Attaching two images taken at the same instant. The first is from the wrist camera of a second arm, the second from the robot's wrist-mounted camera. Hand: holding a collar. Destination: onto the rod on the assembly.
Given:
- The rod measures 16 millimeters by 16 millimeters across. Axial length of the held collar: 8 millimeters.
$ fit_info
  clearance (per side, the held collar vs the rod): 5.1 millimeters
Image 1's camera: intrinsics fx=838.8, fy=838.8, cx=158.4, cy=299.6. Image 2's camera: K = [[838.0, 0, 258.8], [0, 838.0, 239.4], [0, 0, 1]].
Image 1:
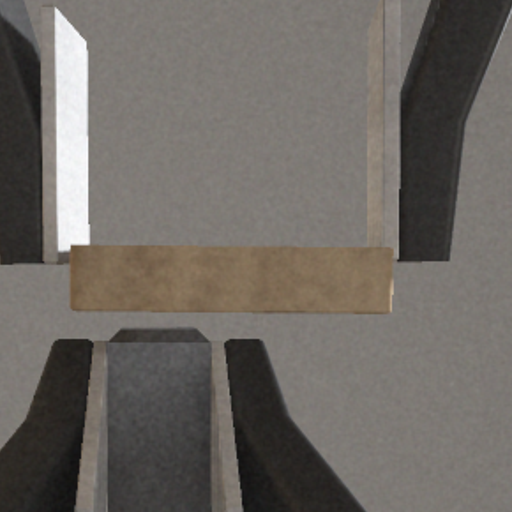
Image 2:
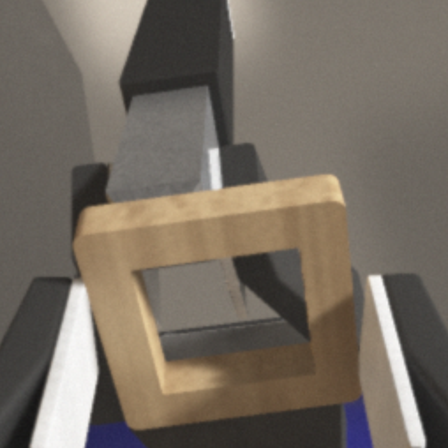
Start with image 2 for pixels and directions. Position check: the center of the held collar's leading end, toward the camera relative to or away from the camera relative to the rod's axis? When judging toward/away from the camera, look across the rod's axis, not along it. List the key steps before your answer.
Image 2: leading end at (226, 294), rod at (161, 233)
Image 1: leading end at (219, 304), rod at (158, 328)
Let g be the gap along the axis, d the offset away from image 2's camera, and s the offset to the right in image 2
s ≈ 11.6 mm
In image 2 it looks 8.6 mm out along the axis: 0.5 g + 0.86 d - 0.07 s = 8.6
In image 1 it looks 3.5 mm out along the axis: 1.0 g - 0.03 d - 0.01 s = 3.5
Solving: g = 3.9 mm, d = 8.7 mm
So: away
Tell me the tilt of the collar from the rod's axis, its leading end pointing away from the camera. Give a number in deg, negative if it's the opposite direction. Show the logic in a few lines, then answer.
If it were straight, the collar would be seen about 34° from end-on
It's seen about 37° from end-on
Its tail end leans 37 - 34 = 3° away from the camera, so its leading end points toward the camera
So: -3
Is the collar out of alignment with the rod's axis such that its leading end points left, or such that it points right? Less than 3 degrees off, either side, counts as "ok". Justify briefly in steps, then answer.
Leading end at (226, 294)
10 mm back along its center line: (227, 331)
If it were straight, that would be at (226, 329)
The difference has a component of 1.8 px right
At about 6.27 px/mm, that's 1.8 / 6.27 = 0.3 mm
Its tail end leans asin(0.3 / 10) = 2° that way, so its leading end points left
So: ok
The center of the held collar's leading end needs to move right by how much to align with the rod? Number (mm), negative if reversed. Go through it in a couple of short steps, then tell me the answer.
Leading end at (226, 294), rod at (161, 233)
Gap along the axis ≈ 3.8 mm
Pushed straight on, it lands at (226, 281)
Its miss has a component of 68.4 px right
Scale that way ≈ 5.88 px/mm
Offset = 68.4 / 5.88 = 11.6 mm
So: -11.6
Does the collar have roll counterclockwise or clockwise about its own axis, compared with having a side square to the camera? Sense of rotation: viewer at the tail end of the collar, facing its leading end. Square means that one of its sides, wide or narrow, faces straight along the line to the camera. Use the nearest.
counterclockwise
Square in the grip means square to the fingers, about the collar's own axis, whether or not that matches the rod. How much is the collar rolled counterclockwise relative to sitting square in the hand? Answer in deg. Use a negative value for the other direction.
+8
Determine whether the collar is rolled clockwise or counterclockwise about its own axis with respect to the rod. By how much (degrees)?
0 degrees
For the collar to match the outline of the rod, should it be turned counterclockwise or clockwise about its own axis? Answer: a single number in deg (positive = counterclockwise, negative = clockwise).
0
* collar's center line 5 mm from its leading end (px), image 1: (220, 270)
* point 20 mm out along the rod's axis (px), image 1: (157, 205)
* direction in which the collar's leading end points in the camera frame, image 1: [-0.01, 1.00, 0.05]
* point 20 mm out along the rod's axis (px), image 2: (151, 300)
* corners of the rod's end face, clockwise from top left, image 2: (118, 206), (190, 196), (203, 258), (134, 267)
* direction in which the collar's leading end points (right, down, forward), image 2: [-0.05, -0.55, 0.84]
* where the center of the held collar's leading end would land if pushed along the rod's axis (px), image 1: (220, 329)
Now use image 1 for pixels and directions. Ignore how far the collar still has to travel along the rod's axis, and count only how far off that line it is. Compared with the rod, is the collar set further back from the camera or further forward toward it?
Further forward
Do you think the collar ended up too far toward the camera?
Yes
